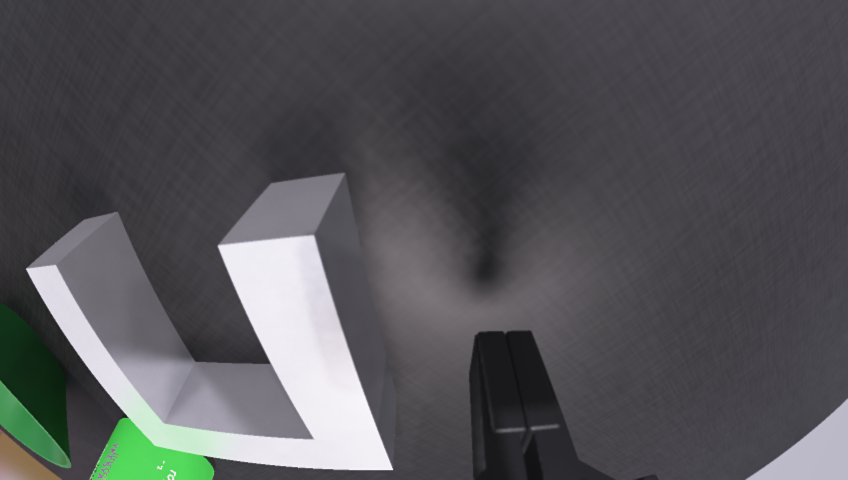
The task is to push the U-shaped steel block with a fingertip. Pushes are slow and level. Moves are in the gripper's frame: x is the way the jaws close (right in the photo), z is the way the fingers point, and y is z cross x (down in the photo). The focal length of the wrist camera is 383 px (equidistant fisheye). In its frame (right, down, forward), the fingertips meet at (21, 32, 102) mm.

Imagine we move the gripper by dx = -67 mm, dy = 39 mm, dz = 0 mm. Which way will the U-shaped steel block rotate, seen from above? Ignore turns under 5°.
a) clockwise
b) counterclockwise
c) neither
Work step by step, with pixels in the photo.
The push goes from (499, 355) to (292, 422).
In the photo, it goes mostly left.
The center of mass is at (225, 367). Projected to the push's height, it's at (217, 384).
The push's line passes below the center of mass.
Pushing left, below the center of mass, turns it clockwise.
Answer: a

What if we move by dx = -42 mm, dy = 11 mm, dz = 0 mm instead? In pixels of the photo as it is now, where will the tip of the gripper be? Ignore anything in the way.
(353, 379)

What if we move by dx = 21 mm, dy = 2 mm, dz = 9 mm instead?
(557, 335)

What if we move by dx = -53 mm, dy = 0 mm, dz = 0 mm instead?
(311, 352)
